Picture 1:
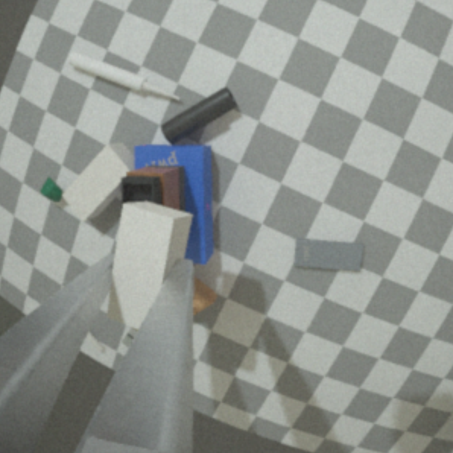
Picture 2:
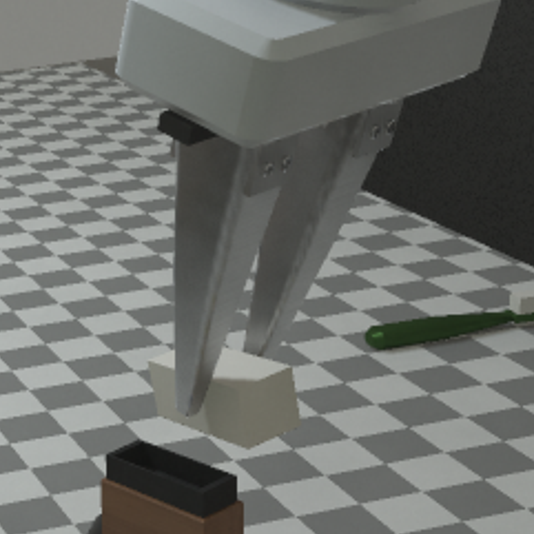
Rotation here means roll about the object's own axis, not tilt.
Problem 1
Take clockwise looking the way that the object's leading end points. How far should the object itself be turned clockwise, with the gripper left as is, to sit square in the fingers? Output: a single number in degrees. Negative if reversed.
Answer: -12

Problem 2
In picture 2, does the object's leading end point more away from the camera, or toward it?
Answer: Away

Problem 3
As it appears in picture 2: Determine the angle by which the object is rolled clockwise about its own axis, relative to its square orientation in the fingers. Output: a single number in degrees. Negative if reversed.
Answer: 12

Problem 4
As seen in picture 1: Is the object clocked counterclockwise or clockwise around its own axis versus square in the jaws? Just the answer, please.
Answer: Clockwise
